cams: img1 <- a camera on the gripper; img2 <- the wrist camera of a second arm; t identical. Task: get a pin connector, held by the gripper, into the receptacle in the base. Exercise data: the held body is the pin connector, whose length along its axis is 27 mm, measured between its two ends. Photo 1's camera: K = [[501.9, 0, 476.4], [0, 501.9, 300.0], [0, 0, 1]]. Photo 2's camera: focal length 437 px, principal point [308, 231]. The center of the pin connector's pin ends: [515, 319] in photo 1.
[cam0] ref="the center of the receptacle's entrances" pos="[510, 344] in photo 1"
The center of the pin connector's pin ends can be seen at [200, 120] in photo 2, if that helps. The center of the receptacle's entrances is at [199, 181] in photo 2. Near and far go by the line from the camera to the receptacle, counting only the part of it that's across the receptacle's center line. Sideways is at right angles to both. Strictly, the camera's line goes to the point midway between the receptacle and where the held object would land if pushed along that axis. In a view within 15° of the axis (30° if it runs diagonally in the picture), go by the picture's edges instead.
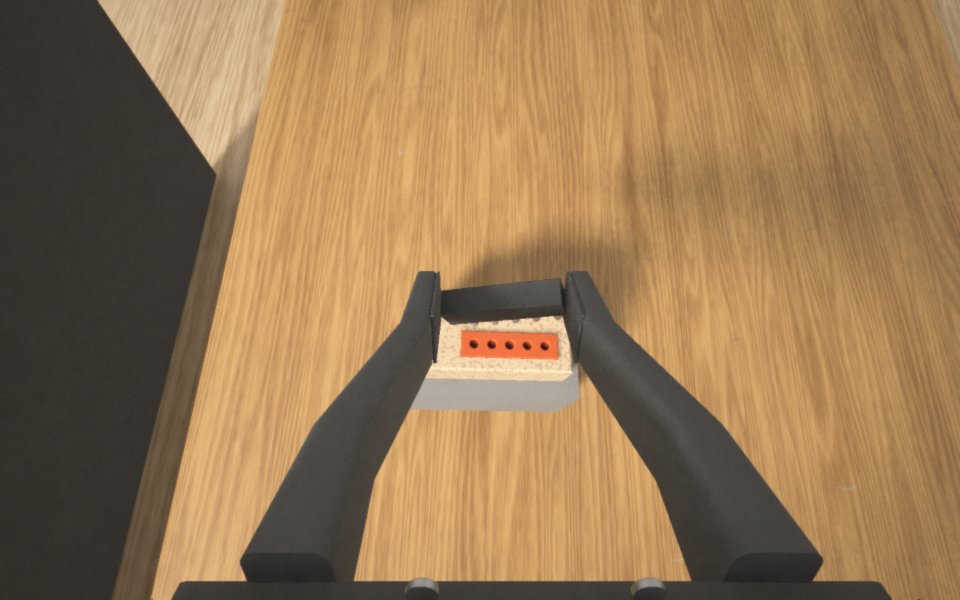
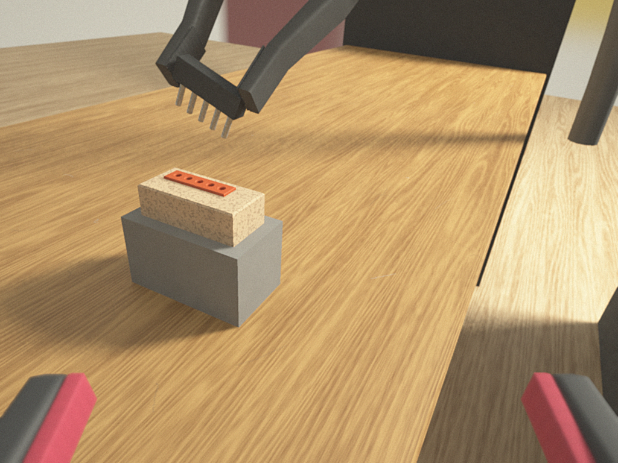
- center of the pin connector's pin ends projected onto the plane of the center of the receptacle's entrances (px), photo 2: [204, 182]
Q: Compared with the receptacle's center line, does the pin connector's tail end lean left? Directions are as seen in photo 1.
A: yes
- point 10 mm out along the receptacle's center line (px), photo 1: [513, 338]
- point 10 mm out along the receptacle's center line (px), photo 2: [198, 165]
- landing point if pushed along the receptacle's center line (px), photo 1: [501, 344]
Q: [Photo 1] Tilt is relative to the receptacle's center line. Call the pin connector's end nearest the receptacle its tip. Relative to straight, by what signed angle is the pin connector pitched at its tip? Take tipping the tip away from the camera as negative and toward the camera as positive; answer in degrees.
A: -12°
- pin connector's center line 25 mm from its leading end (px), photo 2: [213, 78]
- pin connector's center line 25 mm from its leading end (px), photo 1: [499, 298]
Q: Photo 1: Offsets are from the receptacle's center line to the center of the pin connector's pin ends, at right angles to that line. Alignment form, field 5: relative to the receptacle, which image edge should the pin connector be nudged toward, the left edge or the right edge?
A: Right edge
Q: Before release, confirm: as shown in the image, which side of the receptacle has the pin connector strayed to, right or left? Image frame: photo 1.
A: Left
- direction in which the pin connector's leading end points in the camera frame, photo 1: [0.28, 0.31, 0.91]
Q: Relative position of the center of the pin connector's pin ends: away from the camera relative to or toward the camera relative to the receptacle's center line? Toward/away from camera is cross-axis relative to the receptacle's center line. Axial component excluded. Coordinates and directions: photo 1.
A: toward
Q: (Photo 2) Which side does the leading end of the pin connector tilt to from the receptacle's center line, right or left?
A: left
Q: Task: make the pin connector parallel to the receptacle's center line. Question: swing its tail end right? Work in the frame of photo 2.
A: no
